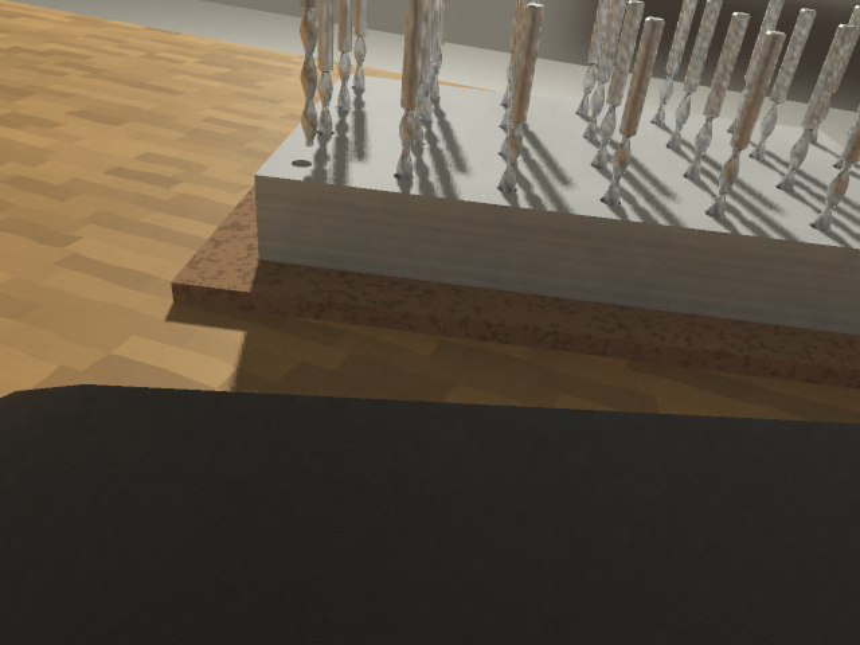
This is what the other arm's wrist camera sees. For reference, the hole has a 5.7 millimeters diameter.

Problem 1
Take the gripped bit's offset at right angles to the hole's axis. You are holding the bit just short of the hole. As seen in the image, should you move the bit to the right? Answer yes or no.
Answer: No
